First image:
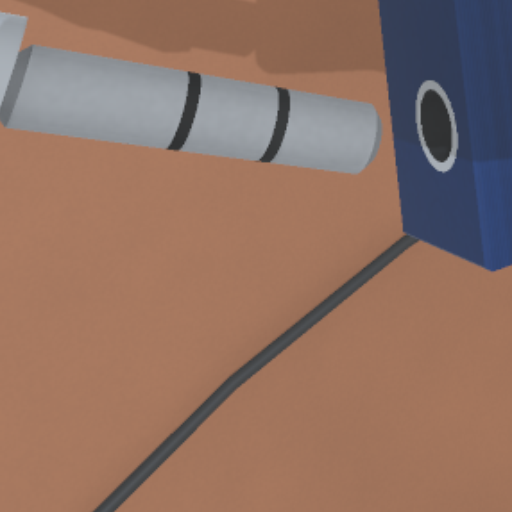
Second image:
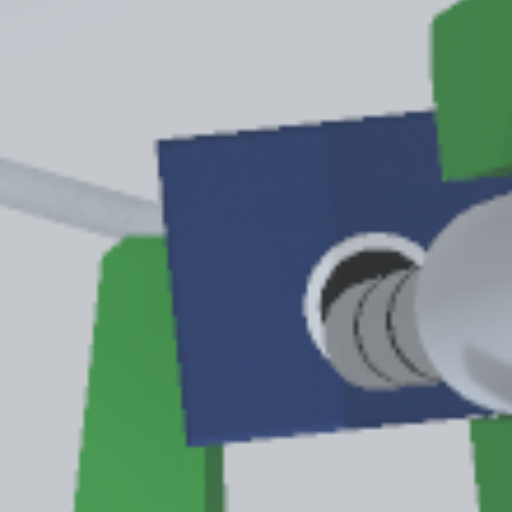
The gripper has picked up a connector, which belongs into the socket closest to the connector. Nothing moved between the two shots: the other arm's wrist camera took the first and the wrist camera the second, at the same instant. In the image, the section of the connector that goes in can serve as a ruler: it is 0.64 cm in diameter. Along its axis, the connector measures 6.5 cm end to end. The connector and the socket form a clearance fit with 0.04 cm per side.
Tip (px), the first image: (371, 139)
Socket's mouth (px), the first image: (436, 125)
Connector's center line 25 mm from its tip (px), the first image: (76, 94)
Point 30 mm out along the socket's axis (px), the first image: (95, 206)
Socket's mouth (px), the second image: (377, 305)
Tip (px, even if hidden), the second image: (373, 335)
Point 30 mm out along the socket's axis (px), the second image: (305, 302)
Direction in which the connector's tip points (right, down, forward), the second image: [-0.32, 0.09, 0.94]
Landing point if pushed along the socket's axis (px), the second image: (387, 334)
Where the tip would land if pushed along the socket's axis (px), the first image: (443, 122)
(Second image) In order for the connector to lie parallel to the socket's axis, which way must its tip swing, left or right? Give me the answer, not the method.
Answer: Right
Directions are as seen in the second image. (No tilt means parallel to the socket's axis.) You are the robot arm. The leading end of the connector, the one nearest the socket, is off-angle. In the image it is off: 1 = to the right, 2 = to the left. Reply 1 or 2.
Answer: 2
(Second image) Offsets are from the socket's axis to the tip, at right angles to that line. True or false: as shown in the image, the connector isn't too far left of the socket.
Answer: True
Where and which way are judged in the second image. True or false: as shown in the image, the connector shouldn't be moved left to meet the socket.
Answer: False
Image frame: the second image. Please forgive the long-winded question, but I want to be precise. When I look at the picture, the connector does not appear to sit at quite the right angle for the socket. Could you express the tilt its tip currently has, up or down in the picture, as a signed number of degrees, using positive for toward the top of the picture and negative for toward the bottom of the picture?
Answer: -3°
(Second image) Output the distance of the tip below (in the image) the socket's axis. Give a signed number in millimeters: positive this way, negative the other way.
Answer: 1.8
